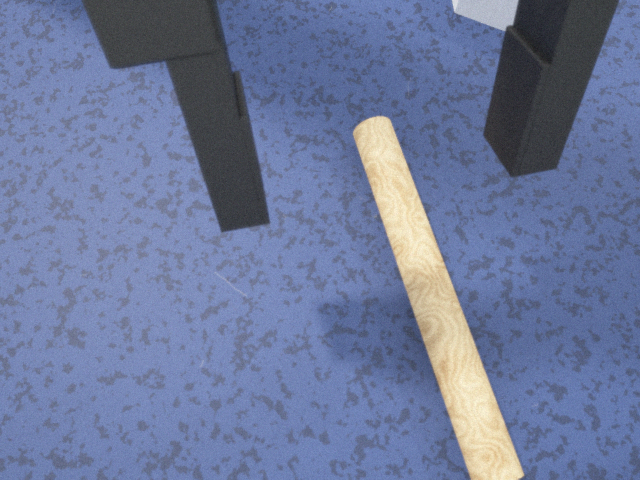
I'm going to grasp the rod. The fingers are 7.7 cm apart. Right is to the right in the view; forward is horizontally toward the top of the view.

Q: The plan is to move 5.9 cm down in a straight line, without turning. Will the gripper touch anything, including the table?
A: No
